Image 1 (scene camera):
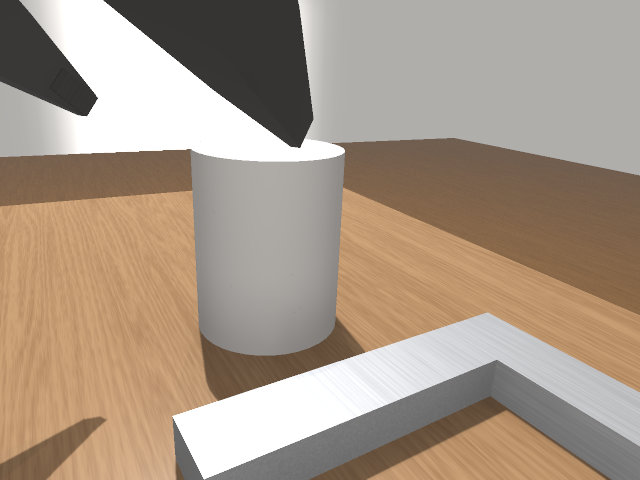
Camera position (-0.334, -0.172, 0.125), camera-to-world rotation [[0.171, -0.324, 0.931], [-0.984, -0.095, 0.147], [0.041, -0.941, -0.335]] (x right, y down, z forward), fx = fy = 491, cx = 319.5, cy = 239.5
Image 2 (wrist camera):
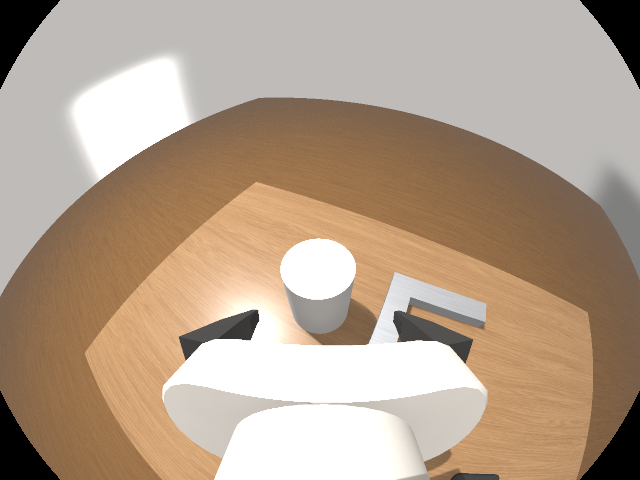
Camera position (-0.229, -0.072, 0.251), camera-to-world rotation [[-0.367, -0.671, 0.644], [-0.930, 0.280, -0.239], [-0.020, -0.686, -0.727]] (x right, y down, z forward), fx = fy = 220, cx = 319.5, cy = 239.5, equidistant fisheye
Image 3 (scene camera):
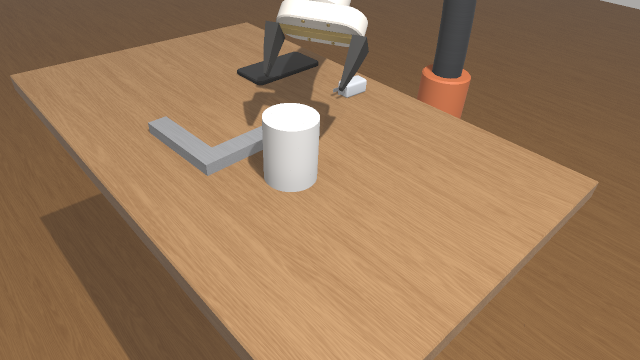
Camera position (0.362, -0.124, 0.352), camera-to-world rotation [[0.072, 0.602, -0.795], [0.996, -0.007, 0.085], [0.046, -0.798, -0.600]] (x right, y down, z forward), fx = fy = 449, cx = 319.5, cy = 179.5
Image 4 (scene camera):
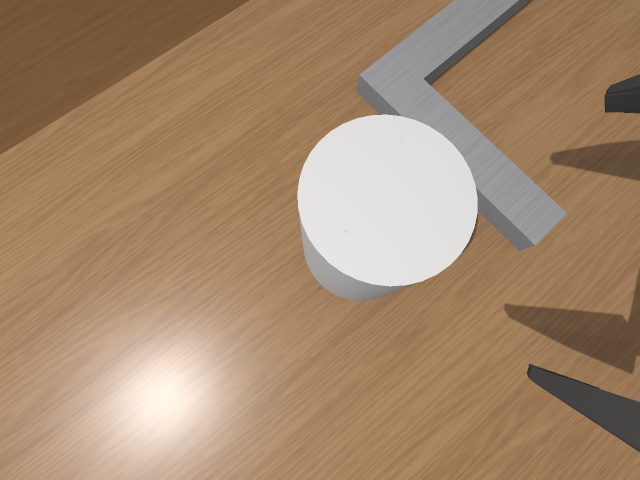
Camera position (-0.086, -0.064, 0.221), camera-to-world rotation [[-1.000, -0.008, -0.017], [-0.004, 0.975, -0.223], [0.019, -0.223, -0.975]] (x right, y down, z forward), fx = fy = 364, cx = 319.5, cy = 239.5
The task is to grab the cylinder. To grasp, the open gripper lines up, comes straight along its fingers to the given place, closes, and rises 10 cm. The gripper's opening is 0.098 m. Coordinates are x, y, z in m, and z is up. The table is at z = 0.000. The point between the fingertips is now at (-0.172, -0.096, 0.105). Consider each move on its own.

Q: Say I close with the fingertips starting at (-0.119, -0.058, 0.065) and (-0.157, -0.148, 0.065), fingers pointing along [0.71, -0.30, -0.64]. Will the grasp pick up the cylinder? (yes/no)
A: no

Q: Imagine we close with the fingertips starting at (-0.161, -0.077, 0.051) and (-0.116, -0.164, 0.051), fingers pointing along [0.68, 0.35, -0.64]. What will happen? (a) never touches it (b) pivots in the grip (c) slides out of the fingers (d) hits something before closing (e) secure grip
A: c

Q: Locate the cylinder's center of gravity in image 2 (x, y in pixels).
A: (319, 290)

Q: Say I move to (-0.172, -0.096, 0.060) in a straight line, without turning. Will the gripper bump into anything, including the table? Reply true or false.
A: false

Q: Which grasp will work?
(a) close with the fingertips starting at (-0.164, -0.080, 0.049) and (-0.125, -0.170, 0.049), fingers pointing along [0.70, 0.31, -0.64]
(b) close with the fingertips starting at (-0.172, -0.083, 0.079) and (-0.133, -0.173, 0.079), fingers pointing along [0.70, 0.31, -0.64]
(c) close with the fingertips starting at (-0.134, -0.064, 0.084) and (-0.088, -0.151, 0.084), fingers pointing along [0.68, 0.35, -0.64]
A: (c)

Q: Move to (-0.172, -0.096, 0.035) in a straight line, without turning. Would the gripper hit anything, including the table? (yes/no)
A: no

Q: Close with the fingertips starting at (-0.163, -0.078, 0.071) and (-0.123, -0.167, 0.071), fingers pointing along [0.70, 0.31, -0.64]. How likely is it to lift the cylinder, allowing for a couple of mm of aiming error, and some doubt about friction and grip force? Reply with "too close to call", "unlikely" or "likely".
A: unlikely

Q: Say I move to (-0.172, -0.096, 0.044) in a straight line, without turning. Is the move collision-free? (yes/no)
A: yes

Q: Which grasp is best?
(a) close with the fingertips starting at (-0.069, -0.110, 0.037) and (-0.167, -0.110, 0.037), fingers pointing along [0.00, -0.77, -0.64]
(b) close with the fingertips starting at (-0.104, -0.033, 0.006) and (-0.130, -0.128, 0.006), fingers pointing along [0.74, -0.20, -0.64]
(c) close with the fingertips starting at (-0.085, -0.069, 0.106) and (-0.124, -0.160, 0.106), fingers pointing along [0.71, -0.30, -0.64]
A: (a)

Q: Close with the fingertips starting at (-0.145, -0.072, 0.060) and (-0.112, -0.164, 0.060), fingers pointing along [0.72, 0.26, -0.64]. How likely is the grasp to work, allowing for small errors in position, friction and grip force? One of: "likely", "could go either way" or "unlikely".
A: could go either way

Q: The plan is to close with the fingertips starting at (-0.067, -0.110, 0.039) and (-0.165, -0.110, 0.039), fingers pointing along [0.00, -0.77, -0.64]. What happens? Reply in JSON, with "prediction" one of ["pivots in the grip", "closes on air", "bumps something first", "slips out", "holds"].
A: {"prediction": "holds"}

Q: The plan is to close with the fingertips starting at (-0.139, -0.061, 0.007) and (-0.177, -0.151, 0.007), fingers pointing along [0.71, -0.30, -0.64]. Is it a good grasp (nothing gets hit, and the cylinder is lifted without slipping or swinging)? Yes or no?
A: No
